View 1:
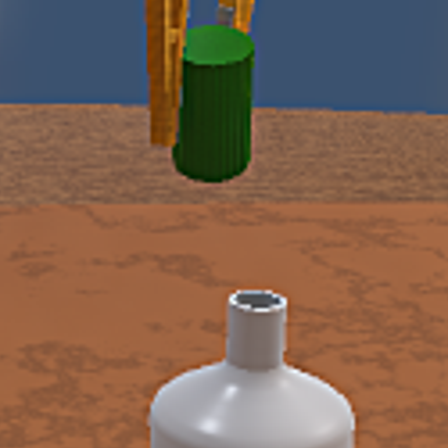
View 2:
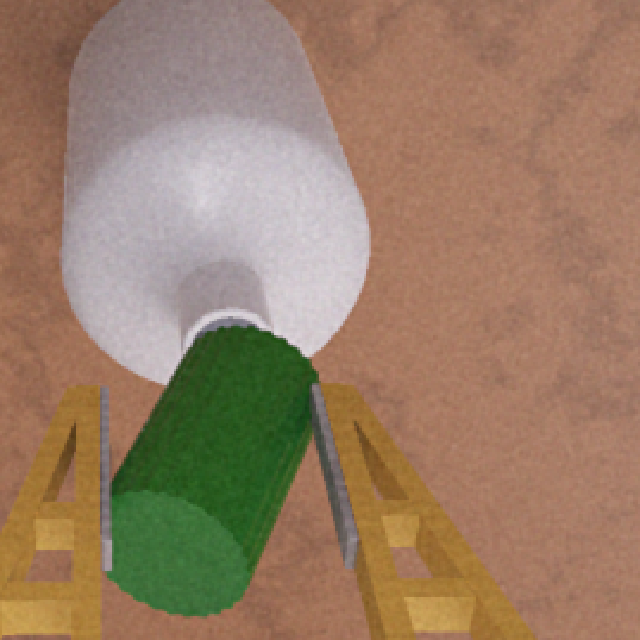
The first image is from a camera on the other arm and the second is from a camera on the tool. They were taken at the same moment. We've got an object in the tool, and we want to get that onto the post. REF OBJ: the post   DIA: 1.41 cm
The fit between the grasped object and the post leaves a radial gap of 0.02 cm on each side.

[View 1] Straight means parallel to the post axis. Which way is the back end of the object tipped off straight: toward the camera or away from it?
The back end is tipped toward the camera.
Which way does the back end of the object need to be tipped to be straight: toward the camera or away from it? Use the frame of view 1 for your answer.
The back end needs to be tipped away from the camera.
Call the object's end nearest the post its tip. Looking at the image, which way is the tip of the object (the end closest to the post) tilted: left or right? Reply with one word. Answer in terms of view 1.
right
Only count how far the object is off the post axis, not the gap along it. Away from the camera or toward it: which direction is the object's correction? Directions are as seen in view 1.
Toward the camera.
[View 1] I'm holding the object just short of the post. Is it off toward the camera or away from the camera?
It's off away from the camera.
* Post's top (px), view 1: (257, 299)
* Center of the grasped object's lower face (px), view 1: (211, 159)
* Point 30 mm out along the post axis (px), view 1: (266, 176)
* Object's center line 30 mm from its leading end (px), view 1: (213, 46)
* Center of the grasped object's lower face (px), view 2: (251, 386)
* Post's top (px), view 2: (229, 351)
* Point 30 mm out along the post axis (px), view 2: (248, 470)
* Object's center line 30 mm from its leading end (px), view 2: (168, 552)
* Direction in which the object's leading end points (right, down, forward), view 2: [0.37, -0.61, 0.70]
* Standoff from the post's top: 31.9 mm
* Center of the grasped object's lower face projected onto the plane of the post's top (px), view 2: (230, 266)
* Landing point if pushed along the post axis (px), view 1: (204, 289)
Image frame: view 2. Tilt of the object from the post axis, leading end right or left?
Right
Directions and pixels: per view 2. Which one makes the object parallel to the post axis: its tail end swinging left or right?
Right
